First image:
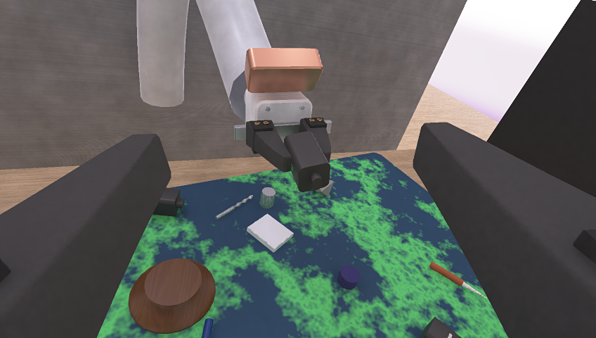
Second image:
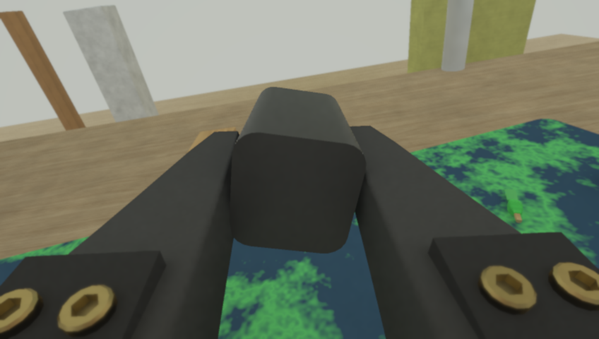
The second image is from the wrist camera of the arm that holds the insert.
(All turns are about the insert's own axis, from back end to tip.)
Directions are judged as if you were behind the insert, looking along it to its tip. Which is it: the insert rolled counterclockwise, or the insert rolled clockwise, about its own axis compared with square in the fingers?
clockwise
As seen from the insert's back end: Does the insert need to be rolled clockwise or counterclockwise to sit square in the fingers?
counterclockwise
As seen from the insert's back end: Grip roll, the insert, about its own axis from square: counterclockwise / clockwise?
clockwise
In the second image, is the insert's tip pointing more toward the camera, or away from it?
away
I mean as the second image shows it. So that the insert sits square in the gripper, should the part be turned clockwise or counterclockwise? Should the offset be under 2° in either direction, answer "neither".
counterclockwise
